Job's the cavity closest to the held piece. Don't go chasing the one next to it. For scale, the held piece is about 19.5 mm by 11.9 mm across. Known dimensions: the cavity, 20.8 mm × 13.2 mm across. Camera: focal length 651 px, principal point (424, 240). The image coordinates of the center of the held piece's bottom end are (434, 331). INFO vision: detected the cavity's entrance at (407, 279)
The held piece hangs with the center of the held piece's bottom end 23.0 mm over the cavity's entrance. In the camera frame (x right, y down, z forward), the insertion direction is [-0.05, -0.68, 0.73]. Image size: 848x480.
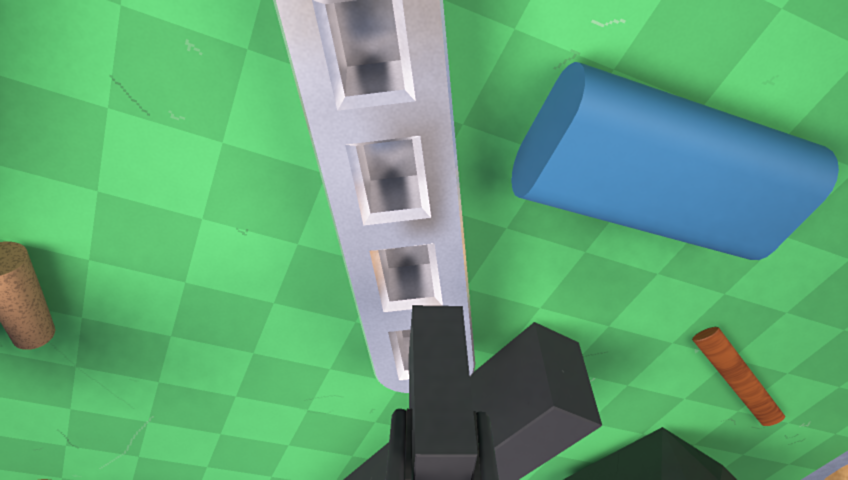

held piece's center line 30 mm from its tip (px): (440, 441)
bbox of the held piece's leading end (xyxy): [408, 304, 462, 356]
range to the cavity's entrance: 18.0 cm
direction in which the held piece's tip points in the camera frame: [-0.03, -0.67, 0.74]
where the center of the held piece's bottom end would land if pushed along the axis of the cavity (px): (429, 265)
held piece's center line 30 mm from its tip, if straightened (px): (443, 442)
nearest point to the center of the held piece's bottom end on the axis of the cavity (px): (410, 345)
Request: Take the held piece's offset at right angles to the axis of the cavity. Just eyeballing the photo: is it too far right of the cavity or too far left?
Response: It's too far right.
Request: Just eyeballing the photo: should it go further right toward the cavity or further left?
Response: It should go further left.
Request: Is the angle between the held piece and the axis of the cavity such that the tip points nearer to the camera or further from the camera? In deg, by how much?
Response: further, 1°
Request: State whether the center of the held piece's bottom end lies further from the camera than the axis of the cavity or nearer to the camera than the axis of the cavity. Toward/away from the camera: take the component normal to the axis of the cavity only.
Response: nearer
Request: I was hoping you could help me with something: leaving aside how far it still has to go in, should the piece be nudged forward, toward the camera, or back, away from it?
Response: back
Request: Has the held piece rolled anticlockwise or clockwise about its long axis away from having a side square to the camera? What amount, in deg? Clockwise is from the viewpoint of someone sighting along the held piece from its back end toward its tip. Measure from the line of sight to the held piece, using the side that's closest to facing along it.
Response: clockwise, 6°
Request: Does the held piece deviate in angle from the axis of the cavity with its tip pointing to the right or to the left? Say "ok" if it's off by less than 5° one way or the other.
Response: ok
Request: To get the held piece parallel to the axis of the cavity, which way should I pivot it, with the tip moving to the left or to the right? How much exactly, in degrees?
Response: left, 1°
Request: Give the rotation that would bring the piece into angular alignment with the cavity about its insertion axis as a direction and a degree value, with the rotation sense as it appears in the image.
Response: anticlockwise 10 deg
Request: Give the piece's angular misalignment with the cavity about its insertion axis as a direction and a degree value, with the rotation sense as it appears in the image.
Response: clockwise 10 deg
